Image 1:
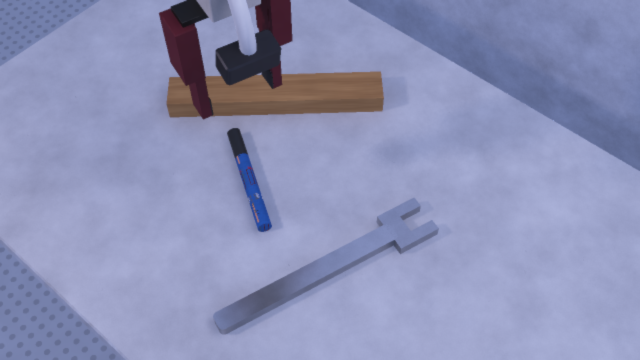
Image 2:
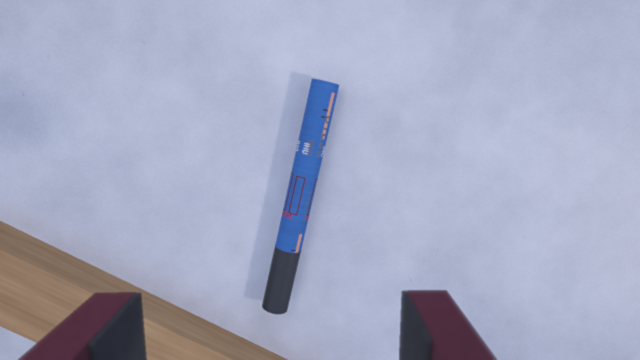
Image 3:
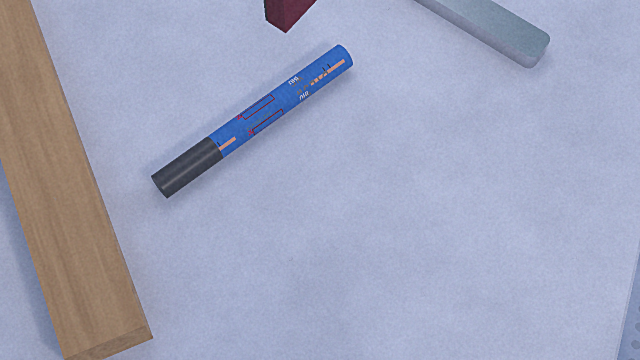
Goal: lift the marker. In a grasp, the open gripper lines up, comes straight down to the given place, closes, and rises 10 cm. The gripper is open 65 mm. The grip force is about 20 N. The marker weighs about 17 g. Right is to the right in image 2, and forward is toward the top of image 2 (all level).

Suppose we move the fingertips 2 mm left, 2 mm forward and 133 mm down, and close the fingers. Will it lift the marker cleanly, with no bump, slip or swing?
No.

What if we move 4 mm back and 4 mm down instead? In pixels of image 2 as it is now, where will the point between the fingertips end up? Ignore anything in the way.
(276, 337)
